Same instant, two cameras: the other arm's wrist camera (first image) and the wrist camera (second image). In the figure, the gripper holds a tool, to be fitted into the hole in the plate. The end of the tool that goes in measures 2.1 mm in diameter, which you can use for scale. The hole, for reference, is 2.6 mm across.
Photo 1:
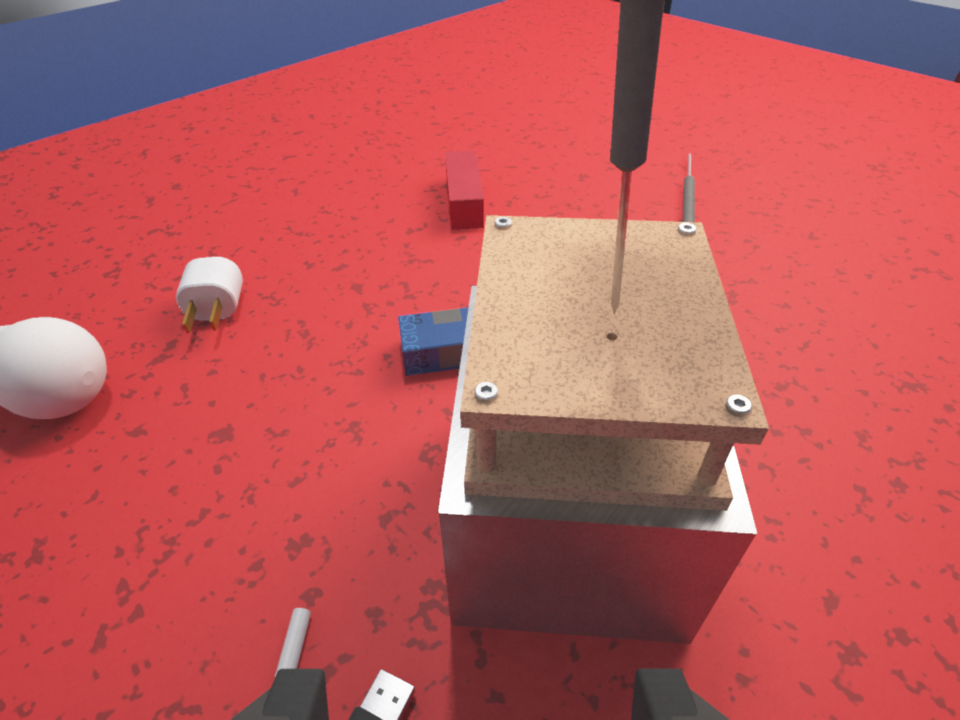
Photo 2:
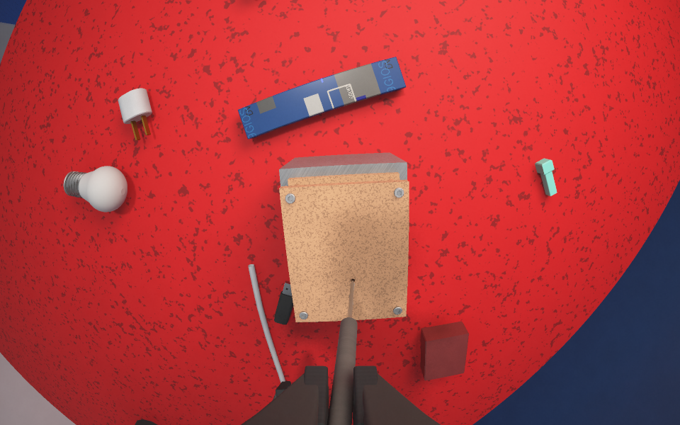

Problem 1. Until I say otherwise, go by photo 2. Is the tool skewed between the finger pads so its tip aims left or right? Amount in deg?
Right, 4 degrees

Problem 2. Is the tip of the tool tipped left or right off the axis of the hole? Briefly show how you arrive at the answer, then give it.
Tip at (352, 280)
50 mm back along its center line: (347, 337)
If it were straight, that would be at (356, 337)
The difference has a component of 9.0 px left
At about 2.46 px/mm, that's 9.0 / 2.46 = 3.7 mm
Its back end leans asin(3.7 / 50) = 4° that way, so its tip points right
=> Right

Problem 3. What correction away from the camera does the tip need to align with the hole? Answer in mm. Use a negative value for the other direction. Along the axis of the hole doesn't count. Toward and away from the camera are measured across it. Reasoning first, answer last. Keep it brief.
Photo 2: tip at (352, 280), hole at (352, 280)
Photo 1: tip at (614, 313), hole at (611, 336)
Let g be the gap along the axis, d the offset away from photo 2's camera, and s the offset to the right in photo 2
s ≈ 0.1 mm
In photo 2 it looks -0.1 mm out along the axis: 0.47 g + 0.88 d = -0.1
In photo 1 it looks 5.7 mm out along the axis: 0.75 g - 0.64 d + 0.14 s = 5.7
Solving: g = 5.1 mm, d = -2.9 mm
=> 2.9
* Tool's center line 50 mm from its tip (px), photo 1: (632, 112)
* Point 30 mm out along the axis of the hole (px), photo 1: (631, 233)
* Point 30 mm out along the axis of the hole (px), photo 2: (354, 309)
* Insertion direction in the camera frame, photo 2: [0.00, -0.29, 0.96]
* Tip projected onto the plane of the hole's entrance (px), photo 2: (352, 276)
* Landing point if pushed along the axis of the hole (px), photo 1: (611, 329)

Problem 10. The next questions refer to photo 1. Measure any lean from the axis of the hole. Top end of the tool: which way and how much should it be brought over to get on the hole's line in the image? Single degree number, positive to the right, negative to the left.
4°
